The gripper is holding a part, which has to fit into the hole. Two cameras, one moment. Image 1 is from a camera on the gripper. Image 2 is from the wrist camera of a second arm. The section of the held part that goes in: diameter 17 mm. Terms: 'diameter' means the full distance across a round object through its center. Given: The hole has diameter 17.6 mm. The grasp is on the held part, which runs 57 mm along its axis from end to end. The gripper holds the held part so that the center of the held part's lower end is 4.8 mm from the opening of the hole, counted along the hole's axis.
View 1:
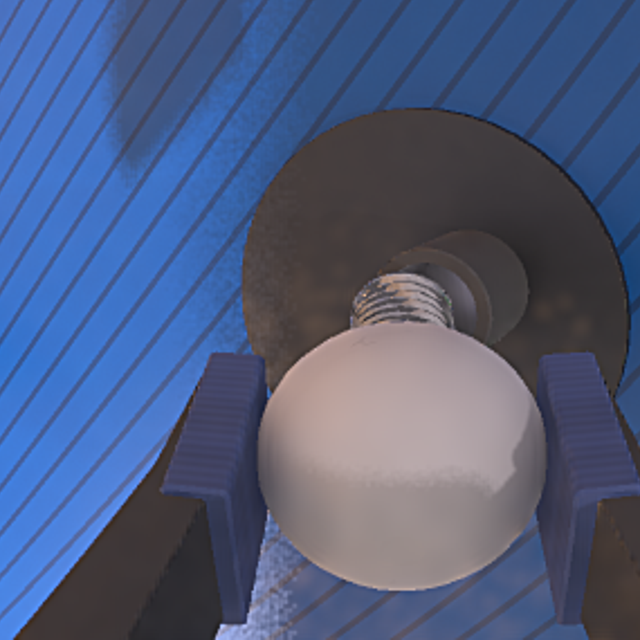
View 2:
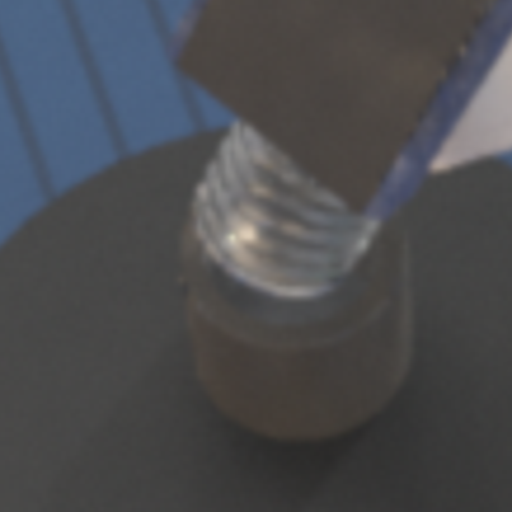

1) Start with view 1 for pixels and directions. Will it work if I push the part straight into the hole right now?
Not yet. Swing the part's tail end 25° to the left and 15° toward the top of the picture, pivoting on its leading end. Move the part 2.5 mm to the right and 0.8 mm toward the bottom of the picture. Then push it straight in.
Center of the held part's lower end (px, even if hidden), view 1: (401, 312)
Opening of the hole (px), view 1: (428, 311)
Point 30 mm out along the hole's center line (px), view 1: (339, 360)
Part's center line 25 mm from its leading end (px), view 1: (401, 397)
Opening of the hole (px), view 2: (292, 247)
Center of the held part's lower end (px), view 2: (269, 237)
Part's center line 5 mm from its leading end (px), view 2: (289, 203)
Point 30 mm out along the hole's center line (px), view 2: (275, 76)
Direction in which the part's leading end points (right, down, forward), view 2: [-0.40, 0.62, 0.68]
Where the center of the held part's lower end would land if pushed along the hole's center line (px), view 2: (272, 263)
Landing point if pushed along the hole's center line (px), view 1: (414, 306)
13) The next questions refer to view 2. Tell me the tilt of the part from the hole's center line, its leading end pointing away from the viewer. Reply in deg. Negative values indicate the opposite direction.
-12
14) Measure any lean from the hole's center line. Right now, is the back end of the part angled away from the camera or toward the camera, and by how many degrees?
Away from the camera, 12 degrees
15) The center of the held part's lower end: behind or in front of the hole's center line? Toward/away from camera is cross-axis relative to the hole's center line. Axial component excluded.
In front
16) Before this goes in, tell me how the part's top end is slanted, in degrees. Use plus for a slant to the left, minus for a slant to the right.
-27°
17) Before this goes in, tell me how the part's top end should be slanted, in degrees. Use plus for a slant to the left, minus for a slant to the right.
+27°
